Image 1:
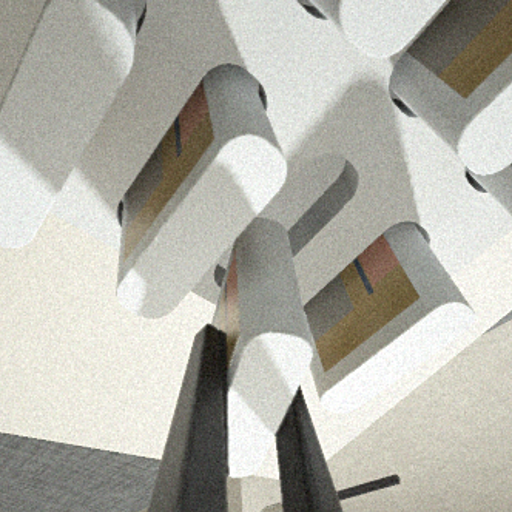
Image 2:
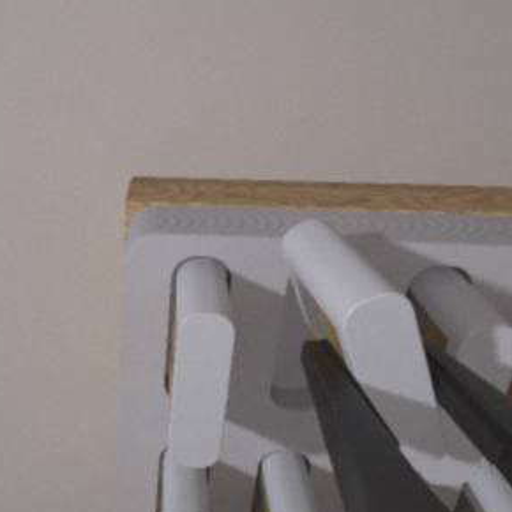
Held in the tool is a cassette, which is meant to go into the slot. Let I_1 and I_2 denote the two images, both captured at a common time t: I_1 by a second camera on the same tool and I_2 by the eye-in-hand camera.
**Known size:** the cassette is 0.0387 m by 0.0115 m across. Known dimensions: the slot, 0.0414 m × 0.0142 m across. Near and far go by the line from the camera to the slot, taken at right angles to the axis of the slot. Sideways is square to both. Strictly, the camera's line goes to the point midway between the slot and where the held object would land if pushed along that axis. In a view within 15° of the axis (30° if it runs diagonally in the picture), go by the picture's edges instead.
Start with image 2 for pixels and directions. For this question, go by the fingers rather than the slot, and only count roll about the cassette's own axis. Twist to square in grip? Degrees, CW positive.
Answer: +25°
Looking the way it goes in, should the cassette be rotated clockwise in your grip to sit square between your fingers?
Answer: Yes
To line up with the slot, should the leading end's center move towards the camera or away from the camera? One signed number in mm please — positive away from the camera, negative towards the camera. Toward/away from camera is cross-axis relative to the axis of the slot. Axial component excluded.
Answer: 12.6
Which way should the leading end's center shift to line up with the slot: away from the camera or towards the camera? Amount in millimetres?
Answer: away, 12.6 mm
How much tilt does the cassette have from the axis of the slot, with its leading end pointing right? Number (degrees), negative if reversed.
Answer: -6
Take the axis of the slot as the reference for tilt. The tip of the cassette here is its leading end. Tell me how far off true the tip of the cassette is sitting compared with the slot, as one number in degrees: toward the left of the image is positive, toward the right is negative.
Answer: 6°
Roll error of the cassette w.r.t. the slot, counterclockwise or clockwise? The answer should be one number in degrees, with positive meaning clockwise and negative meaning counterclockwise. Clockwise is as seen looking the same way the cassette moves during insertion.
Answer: -25
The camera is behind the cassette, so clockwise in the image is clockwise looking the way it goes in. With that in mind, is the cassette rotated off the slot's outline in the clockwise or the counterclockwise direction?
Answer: It's rotated off in the counterclockwise direction.
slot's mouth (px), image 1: (281, 232)
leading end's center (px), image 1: (244, 292)
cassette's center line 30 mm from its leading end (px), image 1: (250, 379)
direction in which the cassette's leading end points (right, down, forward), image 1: [0.00, -0.68, 0.74]
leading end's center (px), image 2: (325, 298)
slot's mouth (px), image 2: (307, 340)
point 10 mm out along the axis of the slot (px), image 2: (315, 360)
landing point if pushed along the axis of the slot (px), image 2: (319, 285)
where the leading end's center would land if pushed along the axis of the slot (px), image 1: (240, 274)
